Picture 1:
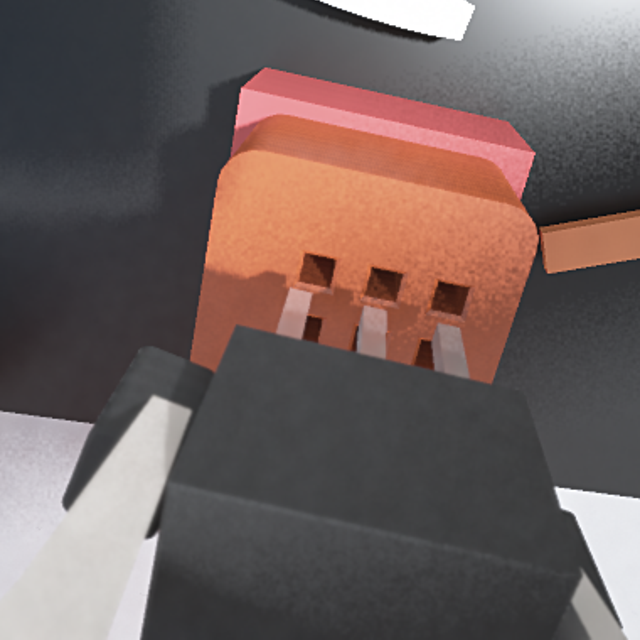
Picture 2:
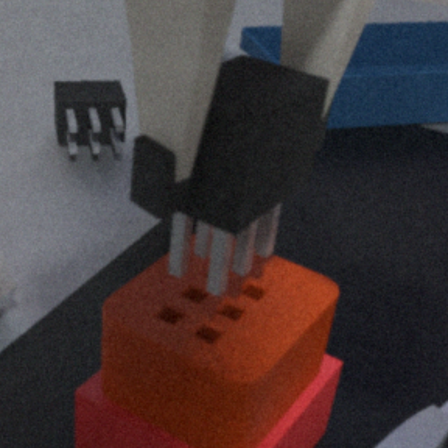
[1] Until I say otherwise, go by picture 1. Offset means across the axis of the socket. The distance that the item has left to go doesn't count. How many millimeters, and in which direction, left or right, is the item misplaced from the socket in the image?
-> 2.0 mm, left
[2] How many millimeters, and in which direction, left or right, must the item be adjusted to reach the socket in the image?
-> 2.0 mm, right
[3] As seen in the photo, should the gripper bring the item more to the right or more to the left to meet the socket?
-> It should bring it more to the right.
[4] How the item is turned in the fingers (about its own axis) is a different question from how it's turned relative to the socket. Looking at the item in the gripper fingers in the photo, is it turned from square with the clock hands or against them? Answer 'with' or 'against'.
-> against
